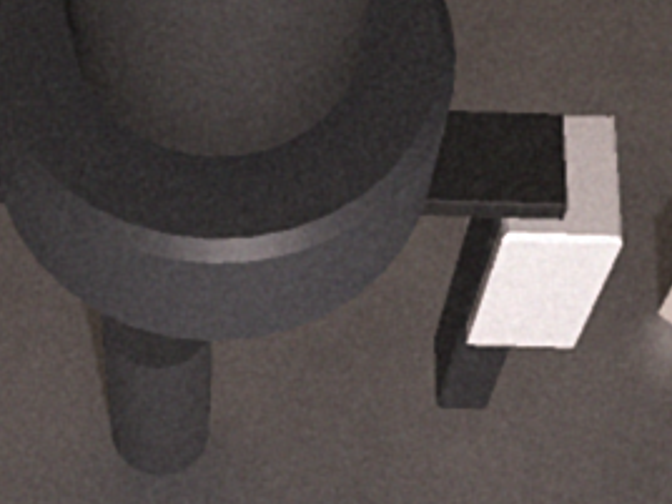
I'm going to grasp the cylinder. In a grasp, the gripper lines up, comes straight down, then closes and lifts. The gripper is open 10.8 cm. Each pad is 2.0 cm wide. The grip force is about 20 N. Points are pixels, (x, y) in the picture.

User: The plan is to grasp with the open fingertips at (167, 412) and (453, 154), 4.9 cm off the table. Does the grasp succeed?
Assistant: No
